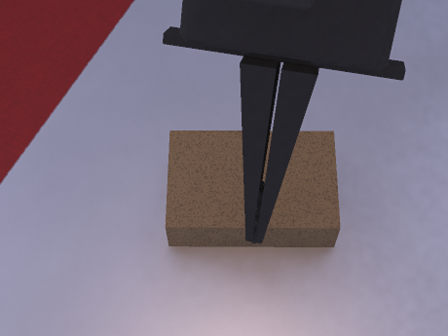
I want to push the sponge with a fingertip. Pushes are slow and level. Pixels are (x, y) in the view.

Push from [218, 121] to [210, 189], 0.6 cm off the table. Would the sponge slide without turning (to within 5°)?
No

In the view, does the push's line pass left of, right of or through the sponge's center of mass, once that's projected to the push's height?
Left of it

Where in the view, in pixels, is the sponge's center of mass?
[251, 188]

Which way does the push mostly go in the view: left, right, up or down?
down
